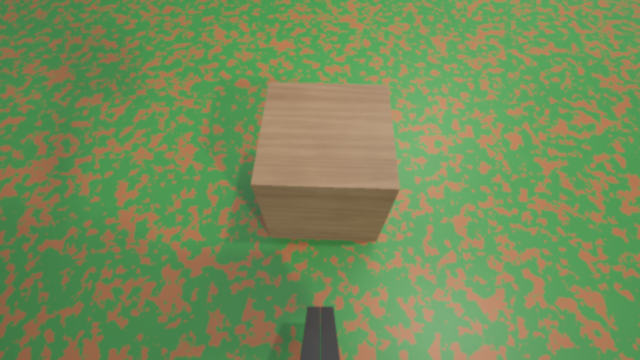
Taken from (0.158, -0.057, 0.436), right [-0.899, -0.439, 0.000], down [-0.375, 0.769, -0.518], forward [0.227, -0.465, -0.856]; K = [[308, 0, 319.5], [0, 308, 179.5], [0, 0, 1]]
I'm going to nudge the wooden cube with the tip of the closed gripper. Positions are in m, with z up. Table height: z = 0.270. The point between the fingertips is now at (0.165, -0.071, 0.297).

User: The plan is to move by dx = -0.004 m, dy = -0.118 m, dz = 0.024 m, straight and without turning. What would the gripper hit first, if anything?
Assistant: The wooden cube

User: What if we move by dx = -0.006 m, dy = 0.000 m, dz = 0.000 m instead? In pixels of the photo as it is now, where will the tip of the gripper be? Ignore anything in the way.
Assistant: (334, 329)

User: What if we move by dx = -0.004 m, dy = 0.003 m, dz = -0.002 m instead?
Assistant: (325, 335)

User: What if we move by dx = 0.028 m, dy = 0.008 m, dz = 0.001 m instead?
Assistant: (252, 308)

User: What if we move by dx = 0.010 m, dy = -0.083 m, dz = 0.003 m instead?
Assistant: (372, 160)

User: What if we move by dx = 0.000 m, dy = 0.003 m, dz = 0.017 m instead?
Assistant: (317, 323)

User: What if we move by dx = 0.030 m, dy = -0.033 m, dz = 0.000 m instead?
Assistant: (294, 225)

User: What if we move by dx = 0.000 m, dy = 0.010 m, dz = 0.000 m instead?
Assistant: (309, 346)
